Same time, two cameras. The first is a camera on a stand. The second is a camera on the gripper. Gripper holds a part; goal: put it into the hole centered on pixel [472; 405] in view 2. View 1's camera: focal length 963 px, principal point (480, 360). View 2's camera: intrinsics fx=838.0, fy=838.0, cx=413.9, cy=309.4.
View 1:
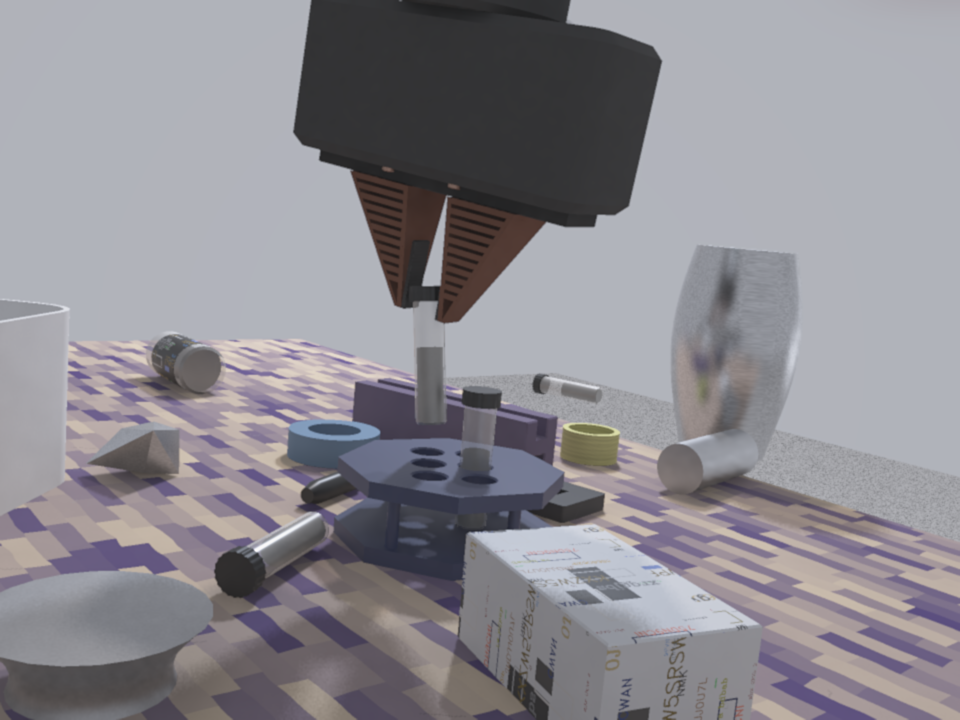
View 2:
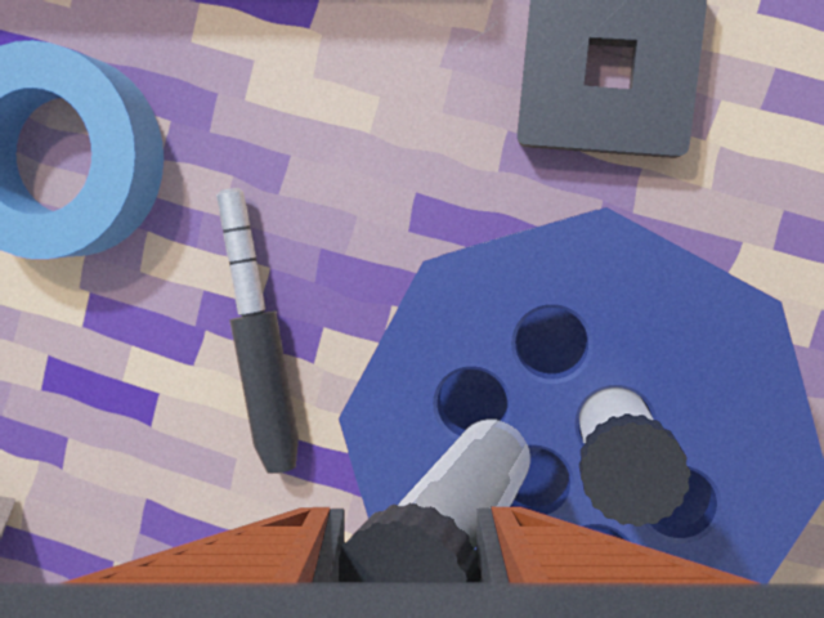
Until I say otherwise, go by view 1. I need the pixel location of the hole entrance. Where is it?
(427, 451)
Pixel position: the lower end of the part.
(431, 423)
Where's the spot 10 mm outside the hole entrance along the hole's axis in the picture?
(429, 429)
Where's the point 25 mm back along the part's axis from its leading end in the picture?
(429, 364)
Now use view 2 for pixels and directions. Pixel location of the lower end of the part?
(494, 455)
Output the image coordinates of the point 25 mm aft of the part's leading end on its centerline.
(463, 498)
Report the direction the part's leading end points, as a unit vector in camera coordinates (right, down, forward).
[0.28, -0.10, 0.96]
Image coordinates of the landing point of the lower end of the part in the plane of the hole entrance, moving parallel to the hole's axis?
(497, 434)
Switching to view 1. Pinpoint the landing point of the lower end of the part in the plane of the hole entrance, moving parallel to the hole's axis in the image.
(428, 455)
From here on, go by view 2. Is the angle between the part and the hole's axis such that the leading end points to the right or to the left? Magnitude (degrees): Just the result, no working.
8° right
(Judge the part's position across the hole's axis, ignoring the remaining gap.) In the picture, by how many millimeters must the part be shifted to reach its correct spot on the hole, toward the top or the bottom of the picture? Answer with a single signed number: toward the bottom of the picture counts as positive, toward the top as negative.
-5.8 mm
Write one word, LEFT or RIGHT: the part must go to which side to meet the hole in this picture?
LEFT
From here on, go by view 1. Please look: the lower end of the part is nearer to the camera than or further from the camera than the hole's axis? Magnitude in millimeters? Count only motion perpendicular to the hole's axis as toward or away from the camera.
7.8 mm nearer
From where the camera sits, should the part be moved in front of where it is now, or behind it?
behind
